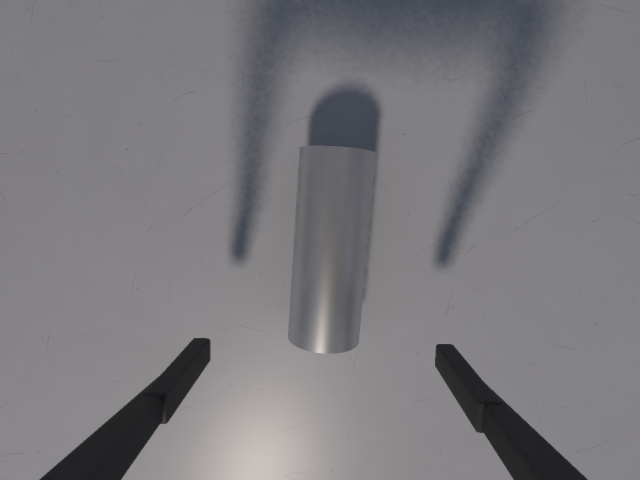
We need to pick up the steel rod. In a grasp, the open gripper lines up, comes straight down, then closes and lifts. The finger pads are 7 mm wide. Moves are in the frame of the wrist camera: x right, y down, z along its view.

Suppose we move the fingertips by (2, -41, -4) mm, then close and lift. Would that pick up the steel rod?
No.

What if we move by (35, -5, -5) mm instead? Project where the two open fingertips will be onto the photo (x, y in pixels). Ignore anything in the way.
(295, 339) and (527, 345)

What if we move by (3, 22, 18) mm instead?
(230, 386) and (429, 391)

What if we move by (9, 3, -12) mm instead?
(224, 367) and (469, 373)
